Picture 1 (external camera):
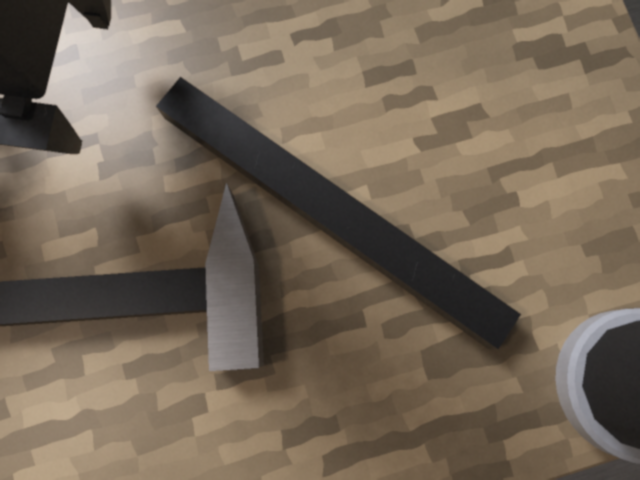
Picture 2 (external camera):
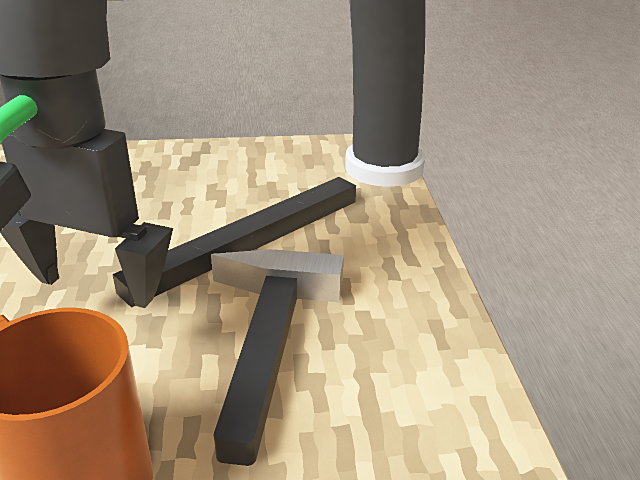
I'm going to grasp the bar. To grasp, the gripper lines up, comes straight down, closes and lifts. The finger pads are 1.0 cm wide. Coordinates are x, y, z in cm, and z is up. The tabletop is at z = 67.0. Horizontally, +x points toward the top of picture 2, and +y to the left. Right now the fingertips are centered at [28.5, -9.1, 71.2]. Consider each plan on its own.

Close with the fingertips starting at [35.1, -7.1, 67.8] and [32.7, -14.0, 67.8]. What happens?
It swings in the fingers, since they grip too far from its center of mass.

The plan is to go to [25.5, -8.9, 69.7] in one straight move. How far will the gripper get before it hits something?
All the way

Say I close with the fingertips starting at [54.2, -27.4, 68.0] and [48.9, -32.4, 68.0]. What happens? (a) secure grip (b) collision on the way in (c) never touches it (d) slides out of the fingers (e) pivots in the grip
c
